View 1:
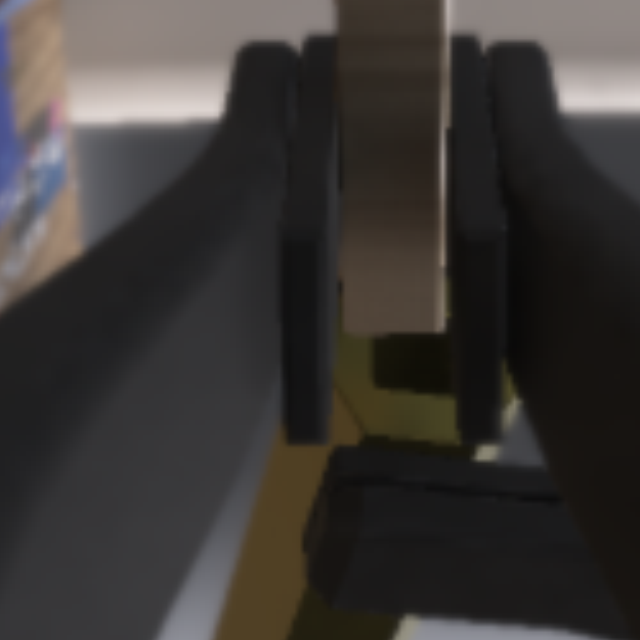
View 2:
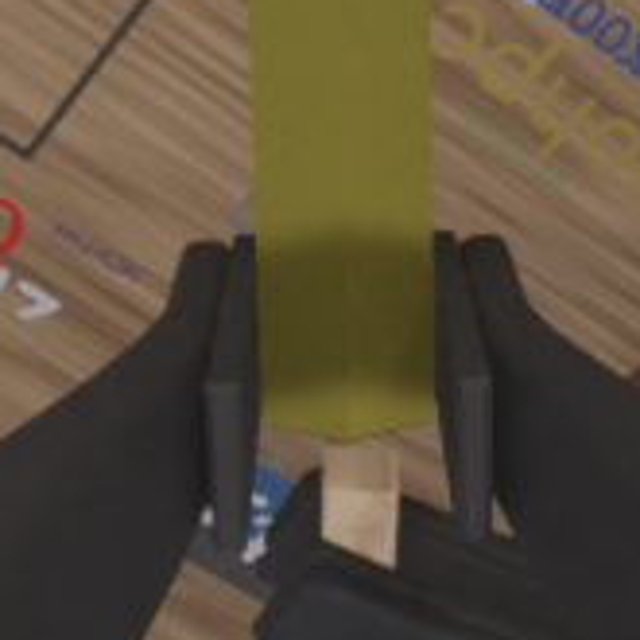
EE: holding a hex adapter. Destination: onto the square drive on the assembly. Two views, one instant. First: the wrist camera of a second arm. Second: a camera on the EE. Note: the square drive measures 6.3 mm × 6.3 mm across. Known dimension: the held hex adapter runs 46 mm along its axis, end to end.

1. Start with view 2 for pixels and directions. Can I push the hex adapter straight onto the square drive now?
Not yet. Tilt the hex adapter's tail end 3 deg to the right and 12 deg nearer to the camera, pivoting on its leading end. Shift the hex adapter 1.2 mm to the right and 1.9 mm further from the camera. Then guide it straight on.
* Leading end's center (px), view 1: (421, 353)
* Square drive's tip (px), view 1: (392, 296)
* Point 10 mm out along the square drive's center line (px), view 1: (393, 390)
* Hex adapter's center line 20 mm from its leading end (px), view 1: (362, 506)
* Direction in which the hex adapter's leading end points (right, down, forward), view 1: [0.23, -0.73, -0.65]
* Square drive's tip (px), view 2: (360, 468)
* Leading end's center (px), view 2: (348, 407)
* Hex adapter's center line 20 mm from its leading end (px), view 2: (343, 168)
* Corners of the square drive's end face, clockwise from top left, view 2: (323, 446), (396, 448), (399, 491), (323, 489)
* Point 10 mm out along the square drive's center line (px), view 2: (365, 369)
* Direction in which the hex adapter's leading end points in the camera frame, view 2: [0.01, 0.98, 0.18]
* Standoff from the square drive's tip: 7.5 mm
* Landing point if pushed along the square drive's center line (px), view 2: (345, 481)
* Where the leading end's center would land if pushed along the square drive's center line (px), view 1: (422, 280)
